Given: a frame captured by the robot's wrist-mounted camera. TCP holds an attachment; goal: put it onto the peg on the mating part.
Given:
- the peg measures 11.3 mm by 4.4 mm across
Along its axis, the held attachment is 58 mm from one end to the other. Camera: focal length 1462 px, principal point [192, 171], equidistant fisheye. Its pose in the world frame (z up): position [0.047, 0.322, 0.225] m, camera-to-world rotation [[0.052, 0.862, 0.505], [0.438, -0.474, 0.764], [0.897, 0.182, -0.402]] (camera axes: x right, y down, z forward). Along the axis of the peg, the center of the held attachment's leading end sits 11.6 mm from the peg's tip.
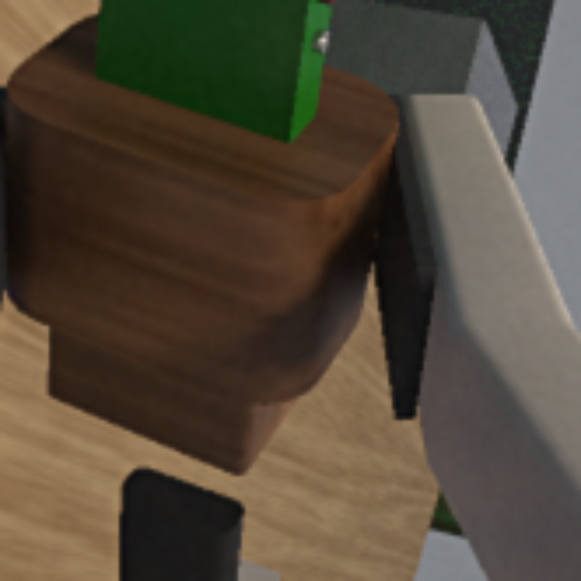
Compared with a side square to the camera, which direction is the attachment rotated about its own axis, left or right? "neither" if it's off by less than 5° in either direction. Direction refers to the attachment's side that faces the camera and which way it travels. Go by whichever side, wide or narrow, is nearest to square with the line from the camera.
left
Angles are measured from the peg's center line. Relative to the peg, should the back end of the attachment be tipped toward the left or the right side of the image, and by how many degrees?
Toward the left side, 2 degrees
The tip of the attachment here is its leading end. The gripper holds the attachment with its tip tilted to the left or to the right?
The tip is tilted to the left.
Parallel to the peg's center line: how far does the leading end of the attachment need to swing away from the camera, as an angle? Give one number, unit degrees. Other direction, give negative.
-1
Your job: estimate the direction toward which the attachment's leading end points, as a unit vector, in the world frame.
[0.99, 0.00, -0.15]
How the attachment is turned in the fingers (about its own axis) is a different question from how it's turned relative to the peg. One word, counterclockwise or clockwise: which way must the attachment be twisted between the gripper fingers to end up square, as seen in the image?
counterclockwise
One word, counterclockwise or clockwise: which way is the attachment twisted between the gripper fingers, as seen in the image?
clockwise
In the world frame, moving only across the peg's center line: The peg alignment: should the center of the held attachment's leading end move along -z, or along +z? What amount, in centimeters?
+z, 0.1 cm
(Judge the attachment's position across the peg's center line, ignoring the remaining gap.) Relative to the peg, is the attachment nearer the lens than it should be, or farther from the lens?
Farther
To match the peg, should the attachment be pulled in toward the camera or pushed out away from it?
Pulled in
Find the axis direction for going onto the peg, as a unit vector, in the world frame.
[0.99, 0.00, -0.11]
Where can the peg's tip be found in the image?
[182, 498]
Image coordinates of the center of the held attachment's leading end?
[173, 397]
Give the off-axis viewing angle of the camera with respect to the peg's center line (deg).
44°
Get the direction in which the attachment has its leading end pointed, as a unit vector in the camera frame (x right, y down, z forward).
[-0.08, 0.83, 0.56]
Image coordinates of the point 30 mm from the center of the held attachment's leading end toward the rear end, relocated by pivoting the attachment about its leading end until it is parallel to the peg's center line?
[189, 90]
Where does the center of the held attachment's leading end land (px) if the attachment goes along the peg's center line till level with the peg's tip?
[168, 492]
